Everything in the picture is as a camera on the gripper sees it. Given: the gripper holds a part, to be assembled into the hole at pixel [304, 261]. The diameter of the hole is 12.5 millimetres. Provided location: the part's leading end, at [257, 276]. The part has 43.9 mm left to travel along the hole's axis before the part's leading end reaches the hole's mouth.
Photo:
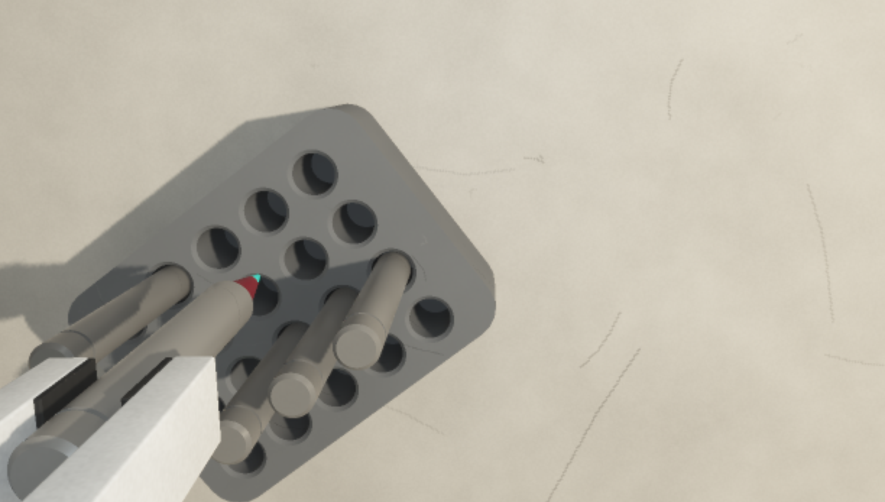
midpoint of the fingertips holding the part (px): [134, 400]
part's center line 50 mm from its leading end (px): [171, 359]
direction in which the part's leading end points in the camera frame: [-0.01, -0.19, 0.98]
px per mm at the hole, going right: 3.4
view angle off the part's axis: 23.5 degrees
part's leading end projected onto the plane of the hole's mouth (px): [302, 235]
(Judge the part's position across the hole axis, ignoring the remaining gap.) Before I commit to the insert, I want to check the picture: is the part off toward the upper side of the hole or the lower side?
It's off toward the upper side in the picture.
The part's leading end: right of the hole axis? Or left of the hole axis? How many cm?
0.0 cm
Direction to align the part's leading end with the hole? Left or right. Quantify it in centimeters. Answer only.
0.0 cm
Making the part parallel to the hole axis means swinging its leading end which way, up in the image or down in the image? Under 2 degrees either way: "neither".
neither
